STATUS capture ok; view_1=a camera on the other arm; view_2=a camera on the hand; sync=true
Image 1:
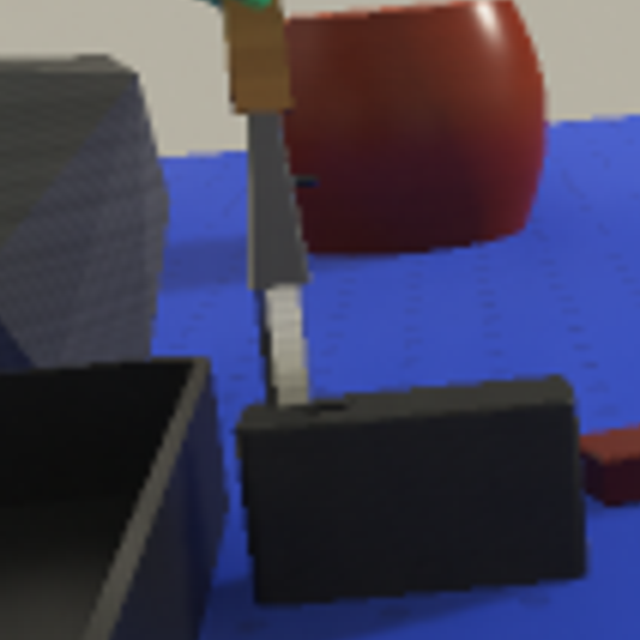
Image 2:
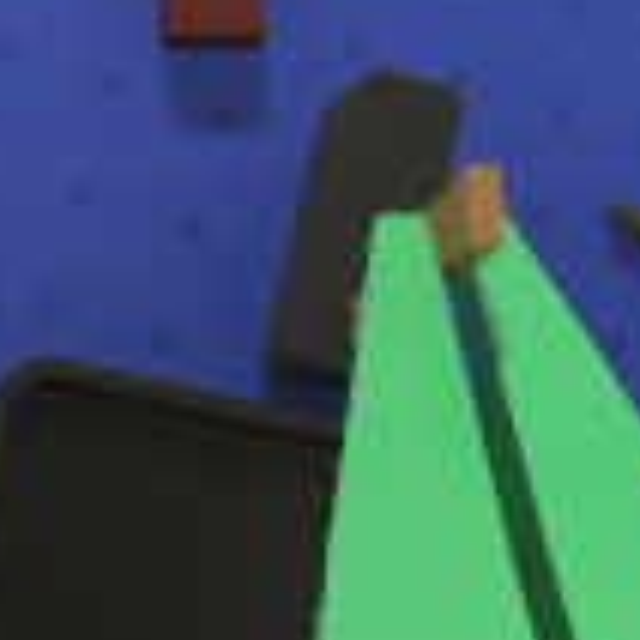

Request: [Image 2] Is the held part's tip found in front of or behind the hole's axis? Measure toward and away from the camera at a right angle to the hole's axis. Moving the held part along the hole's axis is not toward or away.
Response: In front
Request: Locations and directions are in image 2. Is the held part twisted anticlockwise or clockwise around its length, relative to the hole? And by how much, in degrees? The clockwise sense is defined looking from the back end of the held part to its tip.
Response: Can't tell exactly from this view: somewhere between 2° anticlockwise and 34° anticlockwise. A closer look or another angle would help.
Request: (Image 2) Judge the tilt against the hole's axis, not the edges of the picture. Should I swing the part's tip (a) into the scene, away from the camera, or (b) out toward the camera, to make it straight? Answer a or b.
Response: b
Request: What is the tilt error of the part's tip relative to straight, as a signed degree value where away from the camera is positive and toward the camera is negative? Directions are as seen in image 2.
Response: +8°
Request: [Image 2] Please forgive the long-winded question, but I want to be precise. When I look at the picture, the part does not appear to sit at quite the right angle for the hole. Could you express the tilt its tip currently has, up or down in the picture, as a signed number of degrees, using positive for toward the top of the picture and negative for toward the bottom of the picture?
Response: -5°
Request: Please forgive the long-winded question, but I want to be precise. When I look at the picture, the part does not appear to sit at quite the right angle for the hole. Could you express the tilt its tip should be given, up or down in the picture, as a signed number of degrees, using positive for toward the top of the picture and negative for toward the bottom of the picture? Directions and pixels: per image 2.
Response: +5°
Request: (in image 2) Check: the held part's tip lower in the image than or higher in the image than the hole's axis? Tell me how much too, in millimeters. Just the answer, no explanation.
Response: Lower, 3.5 mm
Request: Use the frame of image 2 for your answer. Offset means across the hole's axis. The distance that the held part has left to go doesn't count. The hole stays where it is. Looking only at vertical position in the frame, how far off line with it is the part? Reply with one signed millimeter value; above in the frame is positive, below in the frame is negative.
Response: -3.5 mm
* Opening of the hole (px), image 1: (325, 408)
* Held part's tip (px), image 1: (292, 404)
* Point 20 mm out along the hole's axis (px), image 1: (309, 259)
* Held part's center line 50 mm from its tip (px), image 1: (253, 22)
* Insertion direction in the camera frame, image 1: [0.09, 0.97, 0.24]
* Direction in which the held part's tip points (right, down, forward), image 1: [0.09, 0.99, 0.08]
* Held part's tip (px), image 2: (363, 321)
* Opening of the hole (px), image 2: (368, 292)
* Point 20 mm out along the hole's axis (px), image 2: (416, 273)
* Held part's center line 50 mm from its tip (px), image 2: (431, 256)
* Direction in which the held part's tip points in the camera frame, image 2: [-0.02, 0.33, 0.94]
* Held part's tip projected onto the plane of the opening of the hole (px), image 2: (361, 321)
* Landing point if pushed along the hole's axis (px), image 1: (293, 411)
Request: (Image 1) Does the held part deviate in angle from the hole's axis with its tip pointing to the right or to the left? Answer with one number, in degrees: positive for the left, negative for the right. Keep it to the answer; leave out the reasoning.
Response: 1
